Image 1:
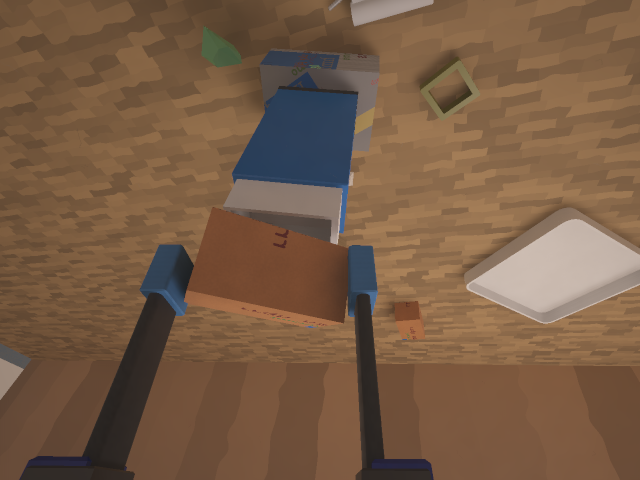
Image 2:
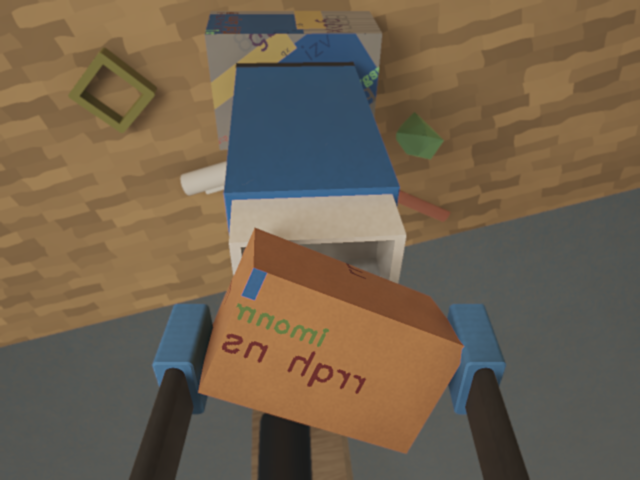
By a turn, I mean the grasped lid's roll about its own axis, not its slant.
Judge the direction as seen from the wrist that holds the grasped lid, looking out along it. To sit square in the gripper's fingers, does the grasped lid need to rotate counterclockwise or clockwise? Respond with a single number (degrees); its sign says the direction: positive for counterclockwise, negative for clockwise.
25
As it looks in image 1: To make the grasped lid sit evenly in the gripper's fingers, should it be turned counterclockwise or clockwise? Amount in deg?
counterclockwise, 25°
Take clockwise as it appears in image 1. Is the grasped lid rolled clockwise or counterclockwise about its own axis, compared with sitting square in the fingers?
clockwise
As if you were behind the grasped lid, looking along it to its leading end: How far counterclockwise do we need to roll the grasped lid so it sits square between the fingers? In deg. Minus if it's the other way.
25
